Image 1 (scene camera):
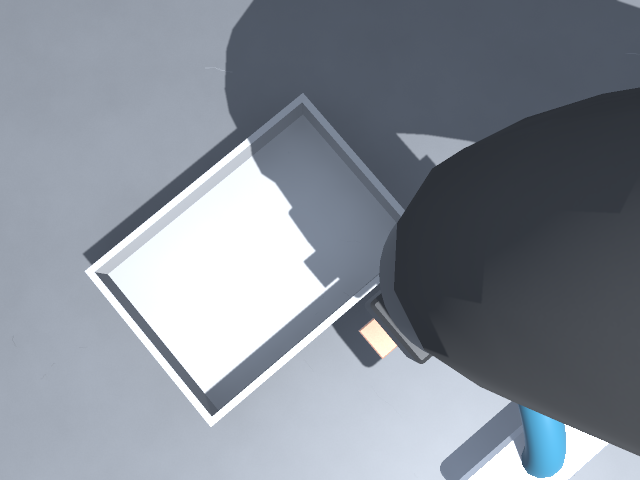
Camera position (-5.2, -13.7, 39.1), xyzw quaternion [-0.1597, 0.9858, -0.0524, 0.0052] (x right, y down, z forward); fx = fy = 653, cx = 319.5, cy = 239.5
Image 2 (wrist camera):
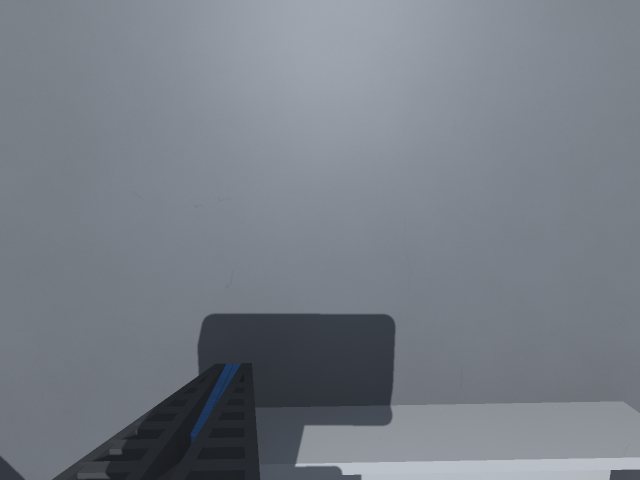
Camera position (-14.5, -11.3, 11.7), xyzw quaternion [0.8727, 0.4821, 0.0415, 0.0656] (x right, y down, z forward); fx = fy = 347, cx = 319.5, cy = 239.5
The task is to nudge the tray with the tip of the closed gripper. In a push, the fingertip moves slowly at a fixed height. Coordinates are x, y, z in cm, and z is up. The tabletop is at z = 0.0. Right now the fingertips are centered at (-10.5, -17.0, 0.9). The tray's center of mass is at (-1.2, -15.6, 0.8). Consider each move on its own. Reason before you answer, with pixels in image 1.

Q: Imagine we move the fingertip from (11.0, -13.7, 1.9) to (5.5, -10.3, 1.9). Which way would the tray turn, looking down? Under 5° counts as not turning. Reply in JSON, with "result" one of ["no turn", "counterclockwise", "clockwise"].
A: Center of mass: (260, 258)
Path: (47, 220) to (117, 306)
Looking along the push, its line passes 8.0 cm right of the center of mass.
Pushing on the right turns it counterclockwise.
Answer: {"result": "counterclockwise"}

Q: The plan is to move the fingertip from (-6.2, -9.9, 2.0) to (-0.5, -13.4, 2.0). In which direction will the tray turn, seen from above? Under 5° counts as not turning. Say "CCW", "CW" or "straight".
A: Center of mass: (260, 258)
Path: (310, 379) to (235, 288)
Looking along the push, its line passes 2.2 cm left of the center of mass.
Pushing on the left turns it clockwise.
Answer: CW

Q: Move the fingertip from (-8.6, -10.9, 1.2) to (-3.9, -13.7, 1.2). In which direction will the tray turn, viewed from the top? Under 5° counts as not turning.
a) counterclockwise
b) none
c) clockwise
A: Center of mass: (260, 258)
Path: (356, 375) to (295, 302)
Looking along the push, its line passes 0.1 cm left of the center of mass.
That leaves almost no lever to turn it.
Answer: b

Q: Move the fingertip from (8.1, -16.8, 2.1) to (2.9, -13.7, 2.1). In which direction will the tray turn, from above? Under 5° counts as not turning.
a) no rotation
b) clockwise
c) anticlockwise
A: Center of mass: (260, 258)
Path: (113, 185) to (179, 265)
Looking along the push, its line passes 3.8 cm right of the center of mass.
Pushing on the right turns it counterclockwise.
Answer: c

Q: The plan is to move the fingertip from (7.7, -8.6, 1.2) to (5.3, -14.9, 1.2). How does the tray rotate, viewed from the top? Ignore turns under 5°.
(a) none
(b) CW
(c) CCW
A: Center of mass: (260, 258)
Path: (74, 322) to (151, 232)
Looking along the push, its line passes 5.9 cm left of the center of mass.
Pushing on the left turns it clockwise.
Answer: b
